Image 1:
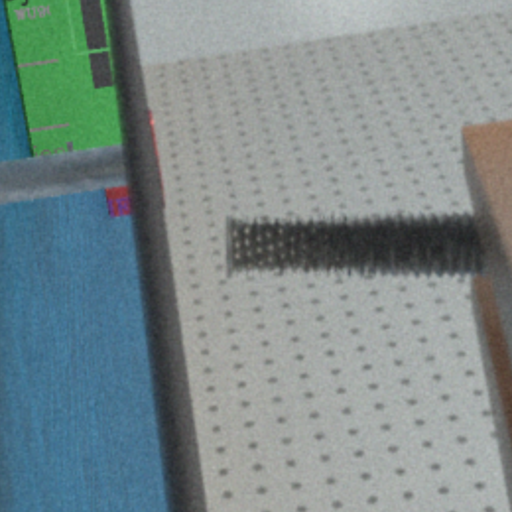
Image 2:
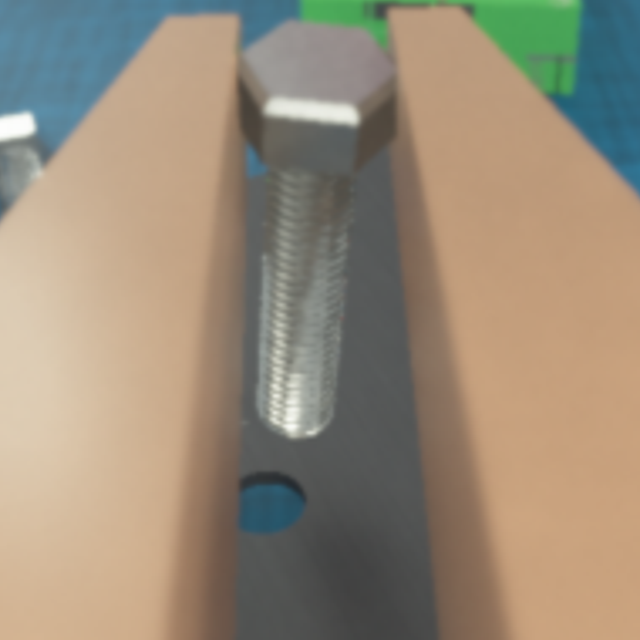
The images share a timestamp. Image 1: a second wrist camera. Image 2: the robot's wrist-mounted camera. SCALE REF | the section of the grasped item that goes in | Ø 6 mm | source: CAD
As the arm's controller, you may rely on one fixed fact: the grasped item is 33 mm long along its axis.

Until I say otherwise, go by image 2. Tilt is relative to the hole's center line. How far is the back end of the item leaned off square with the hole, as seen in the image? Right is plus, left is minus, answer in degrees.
5°

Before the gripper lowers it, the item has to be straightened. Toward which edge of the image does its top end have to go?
Left

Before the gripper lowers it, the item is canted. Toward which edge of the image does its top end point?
Right

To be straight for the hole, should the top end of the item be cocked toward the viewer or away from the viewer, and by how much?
Away from the viewer, 7°

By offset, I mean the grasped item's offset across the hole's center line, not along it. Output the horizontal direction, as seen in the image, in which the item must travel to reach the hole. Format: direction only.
left

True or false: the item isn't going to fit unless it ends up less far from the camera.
True

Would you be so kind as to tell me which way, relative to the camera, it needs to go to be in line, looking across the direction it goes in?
Toward the camera

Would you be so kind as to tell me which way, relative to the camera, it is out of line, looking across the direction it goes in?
Away from the camera
